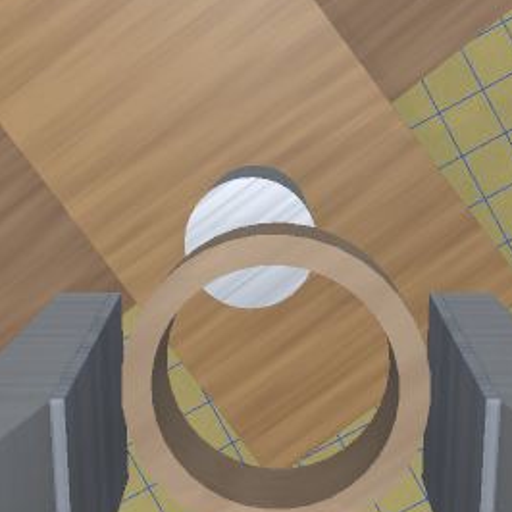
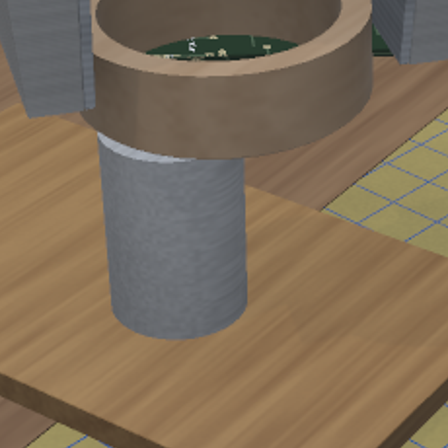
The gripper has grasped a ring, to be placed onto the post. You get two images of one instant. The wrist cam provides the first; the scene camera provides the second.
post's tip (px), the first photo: (250, 243)
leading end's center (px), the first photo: (277, 360)
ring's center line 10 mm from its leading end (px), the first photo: (274, 387)
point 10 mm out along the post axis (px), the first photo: (248, 256)
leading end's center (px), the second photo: (225, 86)
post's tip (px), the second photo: (170, 126)
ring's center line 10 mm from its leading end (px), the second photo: (219, 8)
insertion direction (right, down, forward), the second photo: [-0.05, 0.82, 0.57]
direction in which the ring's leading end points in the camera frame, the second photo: [-0.01, 0.82, 0.58]
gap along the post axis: 0.011 m
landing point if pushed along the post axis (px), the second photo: (227, 170)
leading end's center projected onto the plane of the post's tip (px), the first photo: (277, 334)
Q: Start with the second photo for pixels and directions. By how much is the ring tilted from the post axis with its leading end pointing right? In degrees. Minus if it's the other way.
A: +2
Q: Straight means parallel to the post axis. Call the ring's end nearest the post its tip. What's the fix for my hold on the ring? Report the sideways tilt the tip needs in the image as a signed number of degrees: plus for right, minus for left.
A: -2°
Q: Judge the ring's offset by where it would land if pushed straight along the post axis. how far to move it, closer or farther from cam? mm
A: farther, 12 mm
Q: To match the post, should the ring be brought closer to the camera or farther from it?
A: Farther
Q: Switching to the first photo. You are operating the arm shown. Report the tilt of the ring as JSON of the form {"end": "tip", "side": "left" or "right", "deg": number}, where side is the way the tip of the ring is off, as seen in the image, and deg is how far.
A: {"end": "tip", "side": "right", "deg": 2}
